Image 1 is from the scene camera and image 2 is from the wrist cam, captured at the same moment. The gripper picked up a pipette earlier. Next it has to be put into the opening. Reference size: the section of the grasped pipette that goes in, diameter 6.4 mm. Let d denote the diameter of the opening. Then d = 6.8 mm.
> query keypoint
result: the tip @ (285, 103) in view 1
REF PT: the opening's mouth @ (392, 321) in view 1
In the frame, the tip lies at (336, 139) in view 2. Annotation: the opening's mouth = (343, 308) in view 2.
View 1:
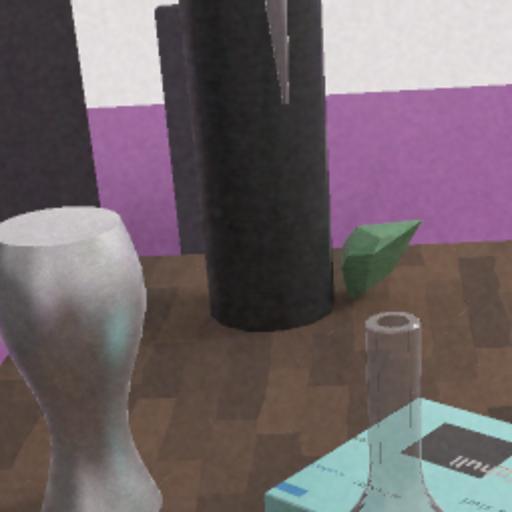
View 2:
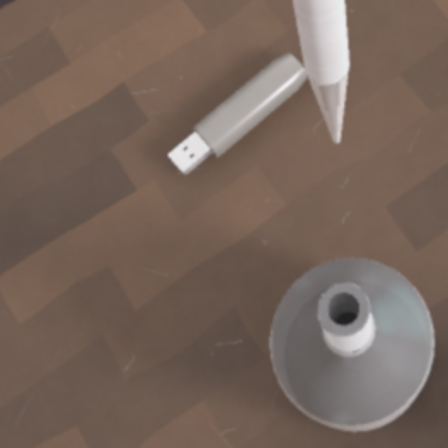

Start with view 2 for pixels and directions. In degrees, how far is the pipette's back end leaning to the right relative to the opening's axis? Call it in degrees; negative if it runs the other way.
-0.1
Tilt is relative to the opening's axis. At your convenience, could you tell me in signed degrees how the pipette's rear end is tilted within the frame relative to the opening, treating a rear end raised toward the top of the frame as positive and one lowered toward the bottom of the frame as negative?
+2.6°
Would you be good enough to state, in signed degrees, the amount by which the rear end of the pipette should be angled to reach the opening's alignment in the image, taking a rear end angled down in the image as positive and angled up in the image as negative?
+2.6°
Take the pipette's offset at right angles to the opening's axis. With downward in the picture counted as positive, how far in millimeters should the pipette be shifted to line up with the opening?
+24.7 mm
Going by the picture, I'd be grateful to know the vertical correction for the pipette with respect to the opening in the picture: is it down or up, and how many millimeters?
Down, 24.7 mm
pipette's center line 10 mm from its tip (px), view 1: (280, 51)
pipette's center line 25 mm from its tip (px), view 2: (329, 88)
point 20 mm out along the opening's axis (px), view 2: (340, 295)
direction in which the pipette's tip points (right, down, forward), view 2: [0.02, 0.42, 0.91]
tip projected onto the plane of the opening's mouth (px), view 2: (344, 193)
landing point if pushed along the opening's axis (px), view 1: (298, 300)
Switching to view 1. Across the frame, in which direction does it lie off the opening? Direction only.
left
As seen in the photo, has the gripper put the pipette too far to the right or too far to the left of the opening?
It has put it too far to the left.
